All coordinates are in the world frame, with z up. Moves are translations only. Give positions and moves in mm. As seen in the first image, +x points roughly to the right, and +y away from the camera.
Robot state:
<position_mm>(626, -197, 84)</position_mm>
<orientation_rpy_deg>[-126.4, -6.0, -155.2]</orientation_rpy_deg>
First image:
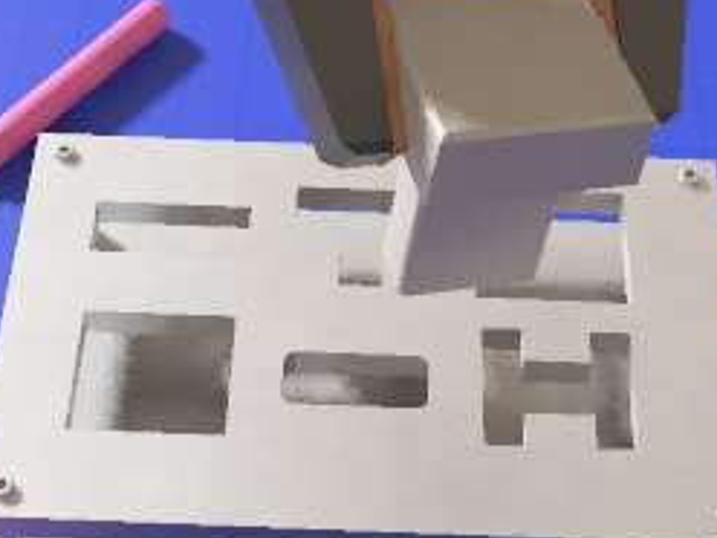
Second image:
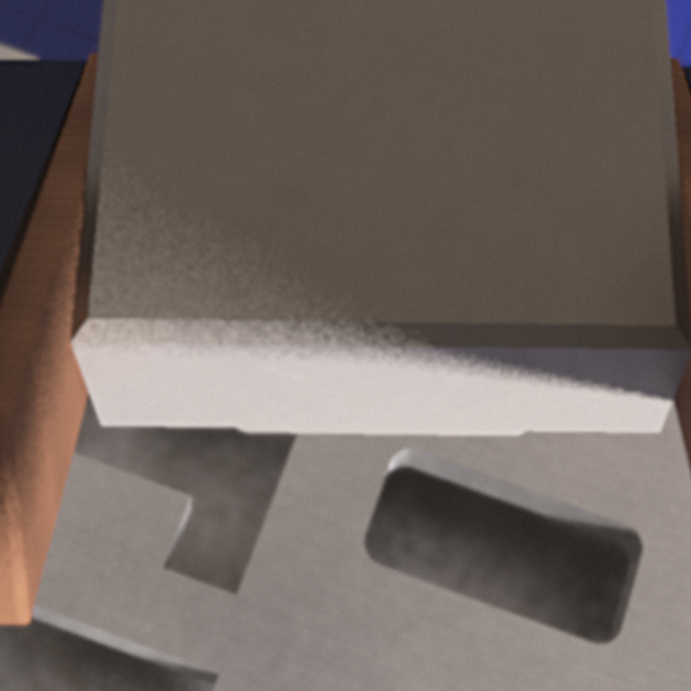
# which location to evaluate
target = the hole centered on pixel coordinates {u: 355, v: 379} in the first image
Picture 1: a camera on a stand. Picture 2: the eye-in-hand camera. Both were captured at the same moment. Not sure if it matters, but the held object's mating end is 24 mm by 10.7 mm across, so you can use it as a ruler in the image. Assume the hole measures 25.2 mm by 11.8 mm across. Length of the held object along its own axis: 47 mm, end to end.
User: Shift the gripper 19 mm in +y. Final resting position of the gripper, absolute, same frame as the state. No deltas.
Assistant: (626, -178, 84)
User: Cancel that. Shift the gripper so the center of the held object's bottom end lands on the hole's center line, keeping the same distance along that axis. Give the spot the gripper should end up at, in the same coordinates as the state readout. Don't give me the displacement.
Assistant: (610, -198, 84)
